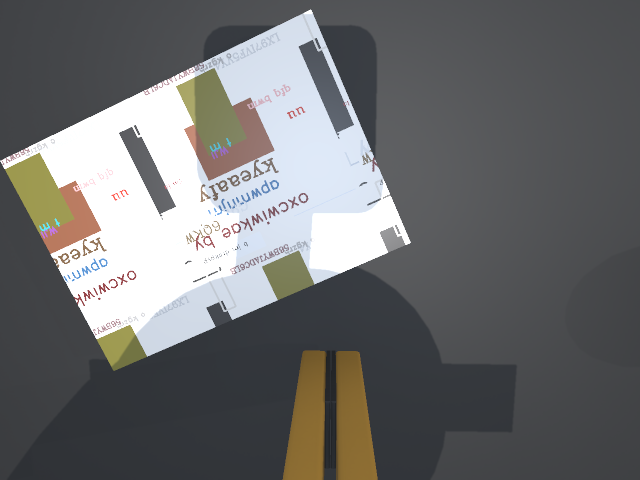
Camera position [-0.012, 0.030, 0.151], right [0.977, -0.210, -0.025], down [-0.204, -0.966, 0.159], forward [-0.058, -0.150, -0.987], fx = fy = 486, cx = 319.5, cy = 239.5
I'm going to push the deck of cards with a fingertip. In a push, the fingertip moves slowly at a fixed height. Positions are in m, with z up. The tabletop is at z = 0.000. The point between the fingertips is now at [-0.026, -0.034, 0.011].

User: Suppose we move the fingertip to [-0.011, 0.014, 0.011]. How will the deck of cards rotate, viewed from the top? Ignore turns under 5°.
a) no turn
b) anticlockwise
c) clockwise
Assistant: b
